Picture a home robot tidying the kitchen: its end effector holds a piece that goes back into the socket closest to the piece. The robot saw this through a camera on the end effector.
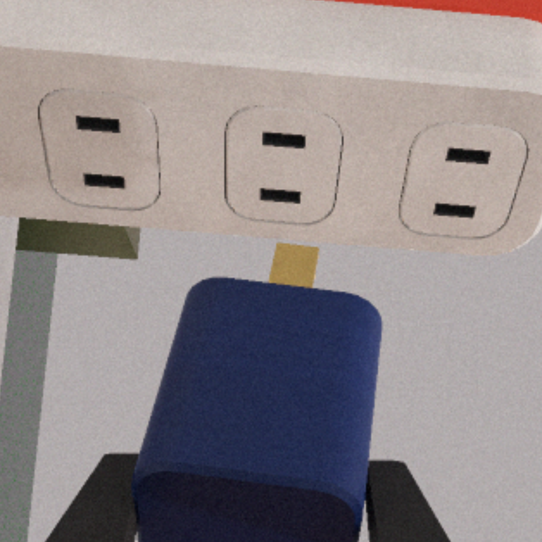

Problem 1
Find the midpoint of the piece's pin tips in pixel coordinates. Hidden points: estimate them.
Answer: [295, 280]
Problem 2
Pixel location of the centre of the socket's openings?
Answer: [281, 168]
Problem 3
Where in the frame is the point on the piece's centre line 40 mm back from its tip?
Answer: [256, 484]
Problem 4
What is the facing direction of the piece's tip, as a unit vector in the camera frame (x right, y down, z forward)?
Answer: [0.13, -0.75, 0.65]
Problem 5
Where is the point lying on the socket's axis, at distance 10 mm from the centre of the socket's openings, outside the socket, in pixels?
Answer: [278, 205]
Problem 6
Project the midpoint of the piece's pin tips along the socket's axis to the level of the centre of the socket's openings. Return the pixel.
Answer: [306, 123]
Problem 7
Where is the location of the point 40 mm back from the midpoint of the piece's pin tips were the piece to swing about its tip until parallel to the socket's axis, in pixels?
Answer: [280, 500]
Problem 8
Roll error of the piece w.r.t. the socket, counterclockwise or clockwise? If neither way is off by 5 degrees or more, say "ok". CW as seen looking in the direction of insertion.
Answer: ok
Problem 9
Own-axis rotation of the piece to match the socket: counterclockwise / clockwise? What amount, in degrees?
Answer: Clockwise, 1 degree
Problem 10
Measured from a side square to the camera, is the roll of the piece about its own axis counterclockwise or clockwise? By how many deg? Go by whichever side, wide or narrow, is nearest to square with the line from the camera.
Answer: Counterclockwise, 5 degrees
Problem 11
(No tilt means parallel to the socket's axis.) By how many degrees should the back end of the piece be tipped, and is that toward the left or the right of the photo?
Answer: 5°, toward the right.
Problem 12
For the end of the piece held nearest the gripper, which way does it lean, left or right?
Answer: left
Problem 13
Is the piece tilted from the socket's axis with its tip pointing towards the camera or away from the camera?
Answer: Away
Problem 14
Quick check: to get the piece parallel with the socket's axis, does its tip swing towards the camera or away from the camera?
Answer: Towards
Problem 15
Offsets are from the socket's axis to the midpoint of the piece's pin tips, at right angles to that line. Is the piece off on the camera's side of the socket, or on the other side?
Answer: the camera's side
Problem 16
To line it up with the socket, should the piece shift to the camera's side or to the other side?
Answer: the other side
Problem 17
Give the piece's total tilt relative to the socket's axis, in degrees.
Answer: 6 degrees
